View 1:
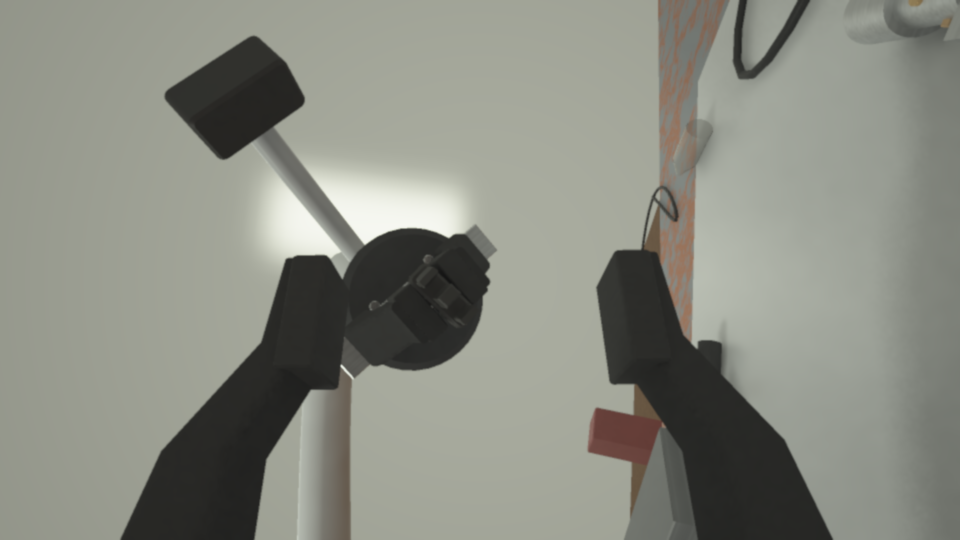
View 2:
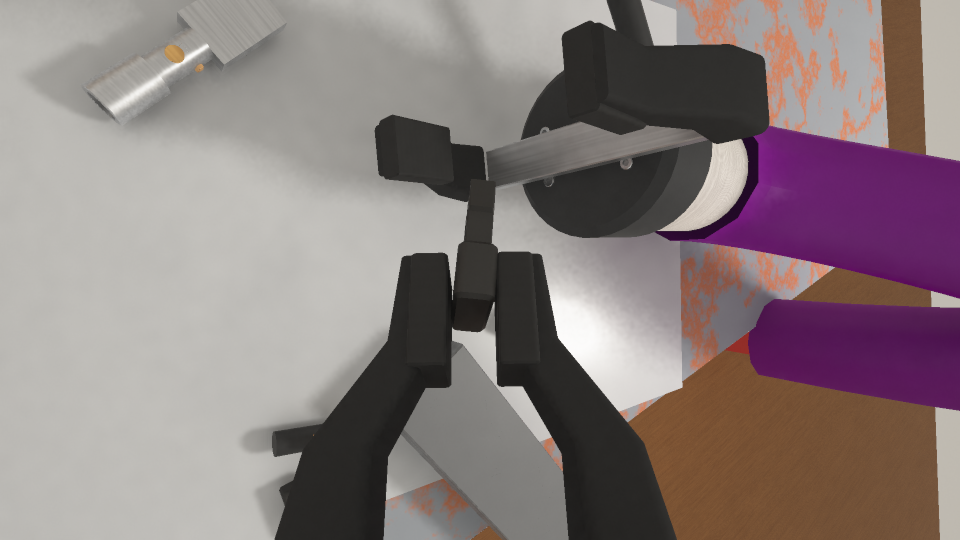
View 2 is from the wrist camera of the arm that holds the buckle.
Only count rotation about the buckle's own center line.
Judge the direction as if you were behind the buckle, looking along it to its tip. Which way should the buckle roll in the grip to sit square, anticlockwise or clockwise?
anticlockwise
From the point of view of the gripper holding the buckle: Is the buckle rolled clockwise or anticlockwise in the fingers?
clockwise
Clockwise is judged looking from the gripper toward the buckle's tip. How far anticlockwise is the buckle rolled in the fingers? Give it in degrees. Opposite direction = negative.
-5
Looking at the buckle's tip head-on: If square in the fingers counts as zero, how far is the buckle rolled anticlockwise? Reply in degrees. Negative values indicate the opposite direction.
5
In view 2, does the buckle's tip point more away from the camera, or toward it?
away
